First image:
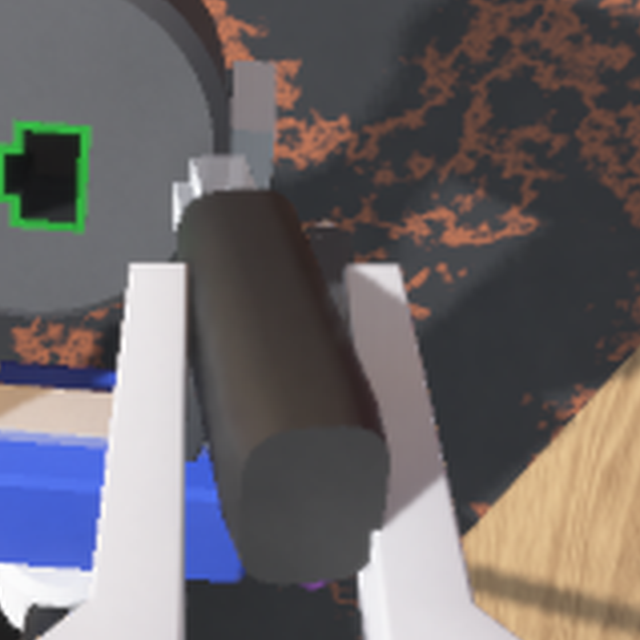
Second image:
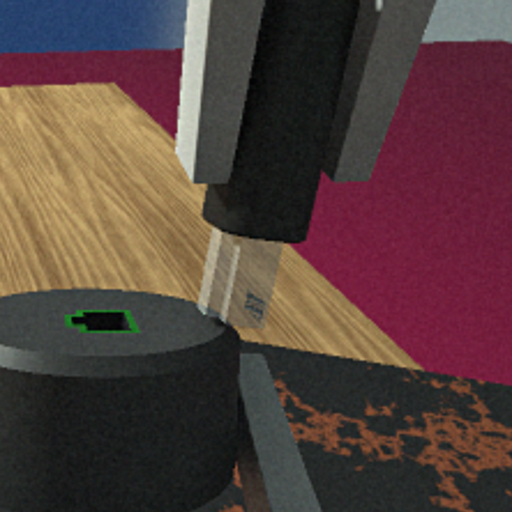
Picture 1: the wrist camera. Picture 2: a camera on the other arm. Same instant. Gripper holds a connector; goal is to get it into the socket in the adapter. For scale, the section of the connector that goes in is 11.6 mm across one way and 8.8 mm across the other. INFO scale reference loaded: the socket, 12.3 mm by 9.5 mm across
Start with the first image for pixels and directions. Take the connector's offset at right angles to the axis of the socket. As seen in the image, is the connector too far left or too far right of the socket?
Too far right
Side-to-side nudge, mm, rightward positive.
-21.2 mm
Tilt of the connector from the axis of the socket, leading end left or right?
Left
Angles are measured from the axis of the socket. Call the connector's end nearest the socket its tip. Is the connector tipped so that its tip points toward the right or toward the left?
Its tip points toward the left.
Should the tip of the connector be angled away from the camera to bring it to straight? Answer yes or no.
yes
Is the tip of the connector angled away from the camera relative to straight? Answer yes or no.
no
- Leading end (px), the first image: (216,196)
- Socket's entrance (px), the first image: (49,177)
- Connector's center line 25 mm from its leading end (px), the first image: (250,305)
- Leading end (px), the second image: (232,316)
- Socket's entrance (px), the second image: (106,321)
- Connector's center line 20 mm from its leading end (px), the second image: (256,200)
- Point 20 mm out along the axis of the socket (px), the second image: (107,204)
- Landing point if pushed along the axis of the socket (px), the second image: (232,321)
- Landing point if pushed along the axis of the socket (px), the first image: (216,193)
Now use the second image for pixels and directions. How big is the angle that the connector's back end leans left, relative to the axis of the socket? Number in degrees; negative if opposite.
-8
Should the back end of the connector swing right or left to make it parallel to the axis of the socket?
Left
